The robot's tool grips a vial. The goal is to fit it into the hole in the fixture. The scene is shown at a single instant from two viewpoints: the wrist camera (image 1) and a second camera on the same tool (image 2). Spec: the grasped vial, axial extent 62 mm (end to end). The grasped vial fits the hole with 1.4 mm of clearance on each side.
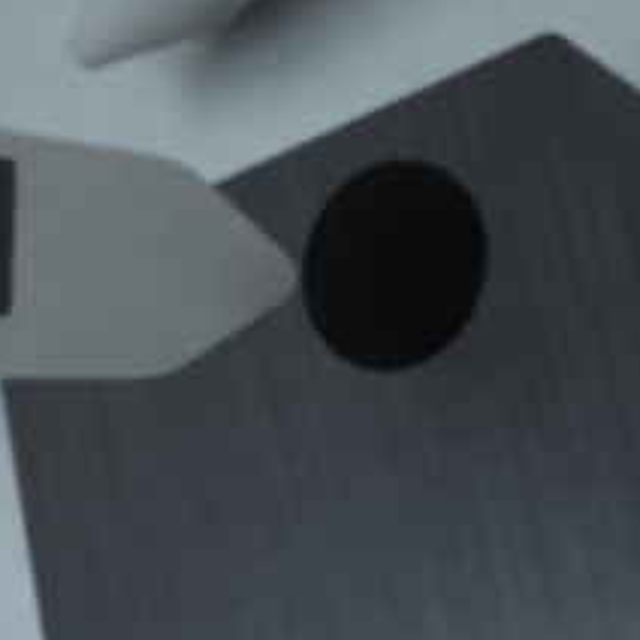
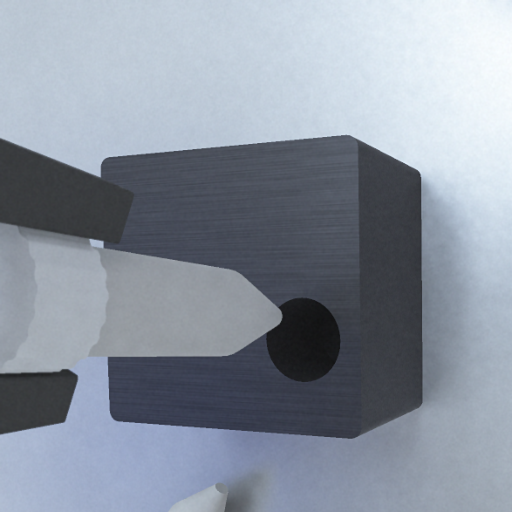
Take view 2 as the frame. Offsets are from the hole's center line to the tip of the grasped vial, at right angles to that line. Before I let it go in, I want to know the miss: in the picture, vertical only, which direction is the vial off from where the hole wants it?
Up
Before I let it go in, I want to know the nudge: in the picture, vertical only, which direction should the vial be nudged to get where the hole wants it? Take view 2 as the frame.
Down
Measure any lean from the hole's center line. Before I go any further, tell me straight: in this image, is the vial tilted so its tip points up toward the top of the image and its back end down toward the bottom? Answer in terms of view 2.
No
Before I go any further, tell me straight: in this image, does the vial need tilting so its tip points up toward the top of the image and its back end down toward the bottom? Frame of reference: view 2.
Yes
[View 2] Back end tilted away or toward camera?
away
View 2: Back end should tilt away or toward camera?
toward
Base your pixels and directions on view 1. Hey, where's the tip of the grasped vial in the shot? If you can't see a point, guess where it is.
x=275, y=276
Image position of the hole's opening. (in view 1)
x=392, y=264
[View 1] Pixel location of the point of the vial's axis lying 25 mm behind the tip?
x=62, y=259
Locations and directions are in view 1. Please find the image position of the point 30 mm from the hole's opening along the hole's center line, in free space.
x=185, y=195
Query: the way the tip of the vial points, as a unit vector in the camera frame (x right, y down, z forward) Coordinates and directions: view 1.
[0.41, 0.03, 0.91]
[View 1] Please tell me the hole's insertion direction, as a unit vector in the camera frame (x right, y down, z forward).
[0.36, 0.15, 0.92]
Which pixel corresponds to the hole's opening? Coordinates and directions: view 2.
x=302, y=340
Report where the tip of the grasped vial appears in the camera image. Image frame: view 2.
x=274, y=316
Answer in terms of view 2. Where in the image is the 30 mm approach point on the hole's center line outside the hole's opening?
x=223, y=350
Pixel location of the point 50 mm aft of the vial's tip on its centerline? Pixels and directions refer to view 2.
x=66, y=299
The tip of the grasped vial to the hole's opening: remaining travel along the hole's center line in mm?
10.5 mm
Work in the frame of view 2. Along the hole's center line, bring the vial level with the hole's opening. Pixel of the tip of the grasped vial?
x=298, y=315
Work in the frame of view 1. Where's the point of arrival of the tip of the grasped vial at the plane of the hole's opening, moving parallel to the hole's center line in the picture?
x=342, y=295
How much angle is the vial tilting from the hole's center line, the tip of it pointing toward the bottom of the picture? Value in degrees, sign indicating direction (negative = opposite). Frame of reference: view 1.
-7
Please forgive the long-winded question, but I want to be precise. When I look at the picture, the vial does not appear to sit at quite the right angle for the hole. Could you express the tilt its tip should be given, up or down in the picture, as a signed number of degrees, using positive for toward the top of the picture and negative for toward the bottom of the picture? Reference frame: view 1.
-7°
